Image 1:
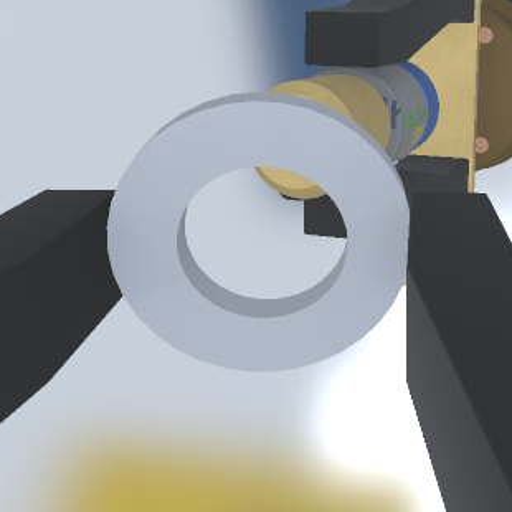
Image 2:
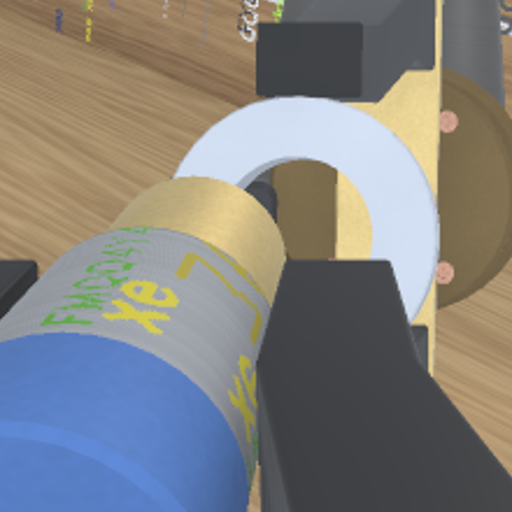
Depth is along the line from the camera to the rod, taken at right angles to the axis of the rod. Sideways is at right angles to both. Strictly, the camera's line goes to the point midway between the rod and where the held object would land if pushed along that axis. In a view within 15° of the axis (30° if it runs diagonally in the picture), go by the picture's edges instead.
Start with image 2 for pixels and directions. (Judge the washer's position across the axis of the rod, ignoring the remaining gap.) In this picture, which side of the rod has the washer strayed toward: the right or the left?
It has strayed toward the right.

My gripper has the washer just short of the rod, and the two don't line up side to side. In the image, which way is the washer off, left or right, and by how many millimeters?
Right, 9.4 mm

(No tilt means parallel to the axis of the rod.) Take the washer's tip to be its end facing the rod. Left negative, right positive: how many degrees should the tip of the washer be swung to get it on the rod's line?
17°

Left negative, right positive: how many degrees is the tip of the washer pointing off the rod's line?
-17°

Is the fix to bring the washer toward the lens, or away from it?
Toward the lens, 0.9 mm.

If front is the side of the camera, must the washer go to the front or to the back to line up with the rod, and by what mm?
To the front, 0.9 mm.

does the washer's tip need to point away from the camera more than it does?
yes

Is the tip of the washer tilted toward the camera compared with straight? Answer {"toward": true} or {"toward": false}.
{"toward": true}
